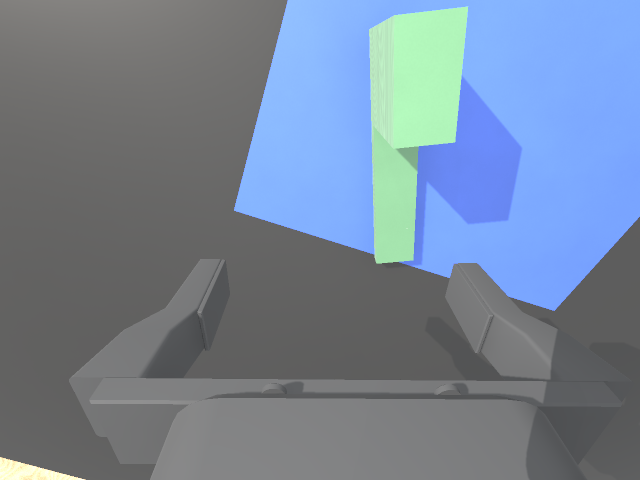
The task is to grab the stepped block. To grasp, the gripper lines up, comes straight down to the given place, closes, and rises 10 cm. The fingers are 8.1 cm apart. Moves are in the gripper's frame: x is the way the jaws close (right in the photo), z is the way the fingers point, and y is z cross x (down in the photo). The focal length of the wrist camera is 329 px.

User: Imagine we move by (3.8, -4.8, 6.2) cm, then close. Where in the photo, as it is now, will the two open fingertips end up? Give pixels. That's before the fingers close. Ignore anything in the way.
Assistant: (330, 115) and (503, 120)

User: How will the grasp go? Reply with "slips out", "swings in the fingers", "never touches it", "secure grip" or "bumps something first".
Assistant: secure grip

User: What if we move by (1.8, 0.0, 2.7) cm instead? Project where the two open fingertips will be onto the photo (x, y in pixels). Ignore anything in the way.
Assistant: (283, 242) and (467, 245)

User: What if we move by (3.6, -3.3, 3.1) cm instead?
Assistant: (326, 166) and (525, 171)
